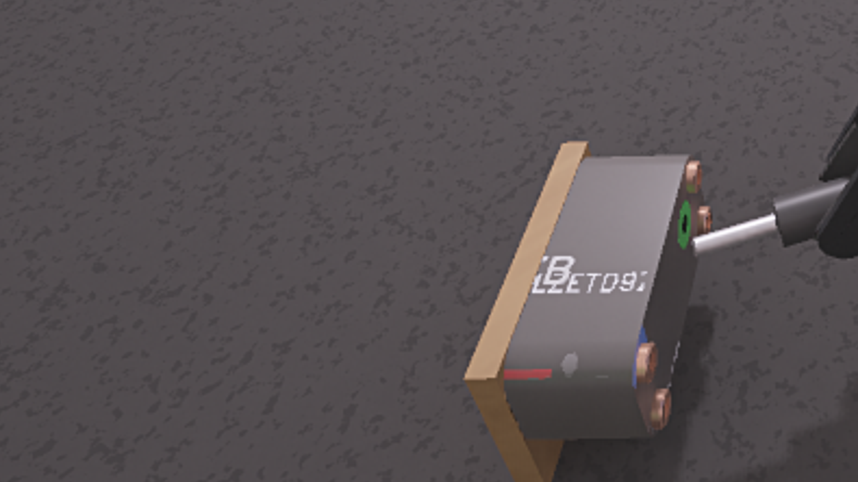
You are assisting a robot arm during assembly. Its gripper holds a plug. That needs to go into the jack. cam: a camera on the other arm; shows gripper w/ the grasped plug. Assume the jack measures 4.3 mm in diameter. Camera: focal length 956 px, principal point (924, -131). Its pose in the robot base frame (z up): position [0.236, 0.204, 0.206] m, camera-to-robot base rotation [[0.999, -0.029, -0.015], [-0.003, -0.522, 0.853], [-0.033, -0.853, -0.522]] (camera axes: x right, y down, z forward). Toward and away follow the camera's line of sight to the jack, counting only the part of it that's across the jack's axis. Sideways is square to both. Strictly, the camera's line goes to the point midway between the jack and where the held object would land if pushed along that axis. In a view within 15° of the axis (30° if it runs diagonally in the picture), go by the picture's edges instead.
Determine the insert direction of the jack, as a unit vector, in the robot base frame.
[-1.00, 0.00, 0.00]

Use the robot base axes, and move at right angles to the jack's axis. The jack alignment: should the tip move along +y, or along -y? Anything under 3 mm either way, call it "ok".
+y

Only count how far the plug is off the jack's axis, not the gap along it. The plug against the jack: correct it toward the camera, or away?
away

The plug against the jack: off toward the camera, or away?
toward the camera

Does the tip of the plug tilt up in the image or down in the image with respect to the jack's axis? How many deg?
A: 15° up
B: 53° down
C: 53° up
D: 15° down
D

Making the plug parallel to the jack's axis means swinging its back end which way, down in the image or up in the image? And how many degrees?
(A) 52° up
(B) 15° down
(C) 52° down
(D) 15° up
B

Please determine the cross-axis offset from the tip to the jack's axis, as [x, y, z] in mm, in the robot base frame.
[0.0, 11.3, -6.5]

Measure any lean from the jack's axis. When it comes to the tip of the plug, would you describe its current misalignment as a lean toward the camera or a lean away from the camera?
Toward

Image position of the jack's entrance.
(684, 224)

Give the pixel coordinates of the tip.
(693, 248)

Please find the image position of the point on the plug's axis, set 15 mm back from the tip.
(764, 227)

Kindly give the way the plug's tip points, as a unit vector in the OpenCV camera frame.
[-0.95, 0.21, -0.25]

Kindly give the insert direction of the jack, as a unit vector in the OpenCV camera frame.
[-1.00, 0.03, 0.01]

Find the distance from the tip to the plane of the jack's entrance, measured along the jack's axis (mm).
5.3

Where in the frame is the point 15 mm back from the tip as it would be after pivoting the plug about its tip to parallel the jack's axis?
(764, 247)

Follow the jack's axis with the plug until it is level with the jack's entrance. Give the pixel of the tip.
(668, 249)

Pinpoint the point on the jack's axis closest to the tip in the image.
(708, 223)
